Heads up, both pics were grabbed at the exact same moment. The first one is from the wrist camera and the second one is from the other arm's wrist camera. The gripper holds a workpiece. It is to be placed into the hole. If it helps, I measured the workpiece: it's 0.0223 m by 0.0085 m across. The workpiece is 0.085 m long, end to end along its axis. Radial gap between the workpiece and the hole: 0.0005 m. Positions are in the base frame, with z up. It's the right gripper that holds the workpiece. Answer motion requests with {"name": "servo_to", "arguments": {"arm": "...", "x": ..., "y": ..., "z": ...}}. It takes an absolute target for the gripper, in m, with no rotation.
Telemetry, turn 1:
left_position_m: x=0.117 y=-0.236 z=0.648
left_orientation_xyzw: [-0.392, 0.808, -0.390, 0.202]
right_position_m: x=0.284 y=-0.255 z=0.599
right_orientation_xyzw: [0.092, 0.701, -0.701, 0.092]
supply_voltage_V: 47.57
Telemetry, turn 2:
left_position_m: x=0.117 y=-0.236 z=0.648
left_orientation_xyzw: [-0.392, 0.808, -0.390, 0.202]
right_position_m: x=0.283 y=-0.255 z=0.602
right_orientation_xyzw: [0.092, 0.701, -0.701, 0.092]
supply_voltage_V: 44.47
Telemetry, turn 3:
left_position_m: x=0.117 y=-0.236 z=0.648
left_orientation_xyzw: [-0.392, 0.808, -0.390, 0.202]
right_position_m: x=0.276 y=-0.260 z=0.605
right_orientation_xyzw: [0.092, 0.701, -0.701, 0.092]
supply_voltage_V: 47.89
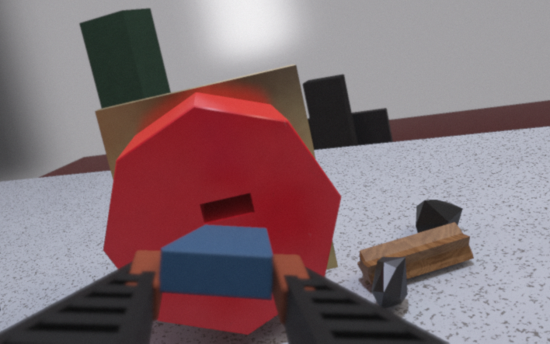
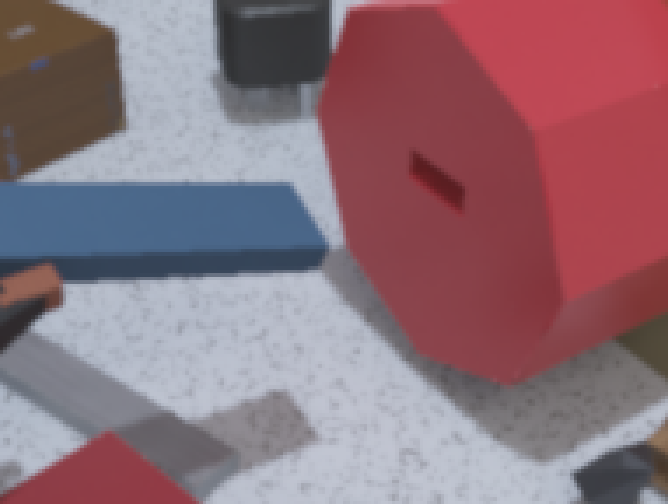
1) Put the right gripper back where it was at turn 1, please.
{"name": "servo_to", "arguments": {"arm": "right", "x": 0.284, "y": -0.255, "z": 0.599}}
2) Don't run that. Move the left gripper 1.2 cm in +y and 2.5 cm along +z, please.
{"name": "servo_to", "arguments": {"arm": "left", "x": 0.117, "y": -0.224, "z": 0.673}}
